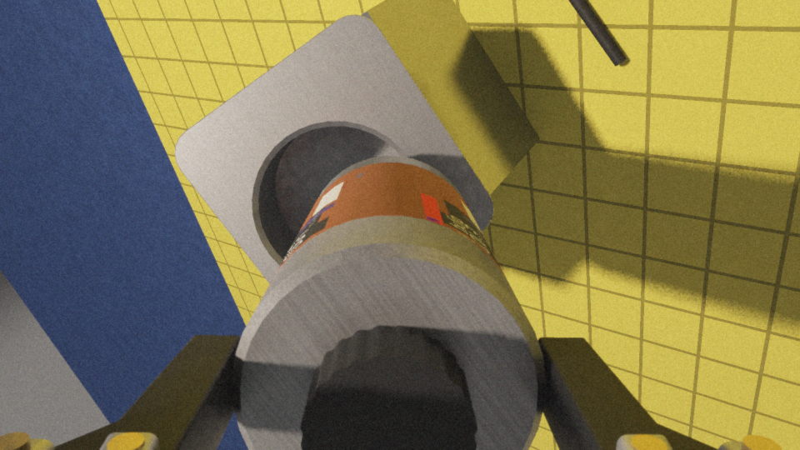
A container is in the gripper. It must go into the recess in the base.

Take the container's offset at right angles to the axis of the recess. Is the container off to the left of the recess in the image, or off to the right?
It's off to the right.

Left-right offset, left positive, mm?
-19 mm

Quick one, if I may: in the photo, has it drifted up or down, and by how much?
Down, 8 mm
